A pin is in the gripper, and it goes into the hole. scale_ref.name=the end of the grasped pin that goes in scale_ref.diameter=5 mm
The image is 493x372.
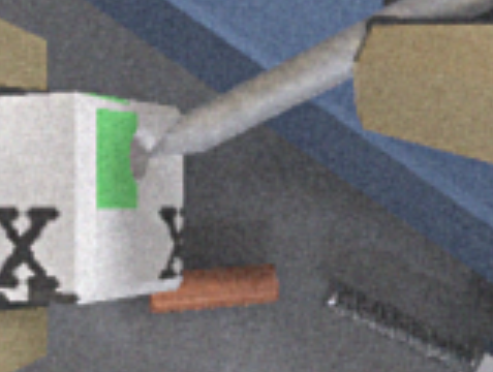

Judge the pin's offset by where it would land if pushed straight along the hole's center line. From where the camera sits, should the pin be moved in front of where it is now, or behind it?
behind
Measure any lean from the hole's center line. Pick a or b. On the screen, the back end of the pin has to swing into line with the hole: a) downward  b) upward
a
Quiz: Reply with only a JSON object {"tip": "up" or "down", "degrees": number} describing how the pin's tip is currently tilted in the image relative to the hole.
{"tip": "down", "degrees": 20}
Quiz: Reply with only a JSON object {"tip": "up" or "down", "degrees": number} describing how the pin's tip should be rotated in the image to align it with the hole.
{"tip": "up", "degrees": 20}
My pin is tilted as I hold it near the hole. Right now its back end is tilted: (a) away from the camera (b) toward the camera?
b
